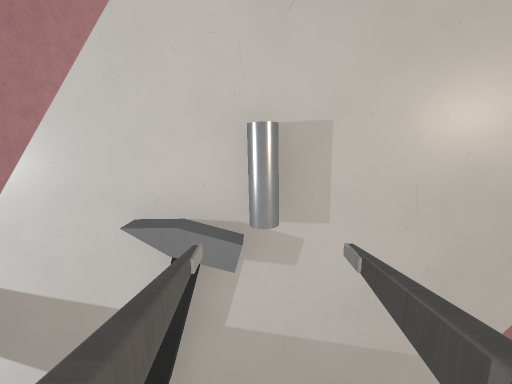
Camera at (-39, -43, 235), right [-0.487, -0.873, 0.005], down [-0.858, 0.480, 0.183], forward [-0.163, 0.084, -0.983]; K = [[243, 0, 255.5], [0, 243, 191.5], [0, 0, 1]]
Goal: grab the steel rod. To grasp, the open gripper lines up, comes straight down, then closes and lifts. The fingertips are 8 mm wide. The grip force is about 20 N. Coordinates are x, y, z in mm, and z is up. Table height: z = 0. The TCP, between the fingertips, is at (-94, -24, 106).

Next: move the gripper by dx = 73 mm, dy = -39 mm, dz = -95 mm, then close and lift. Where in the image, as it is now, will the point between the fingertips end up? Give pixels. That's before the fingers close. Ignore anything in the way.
(264, 117)

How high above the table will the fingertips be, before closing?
11 mm

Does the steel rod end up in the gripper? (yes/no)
no
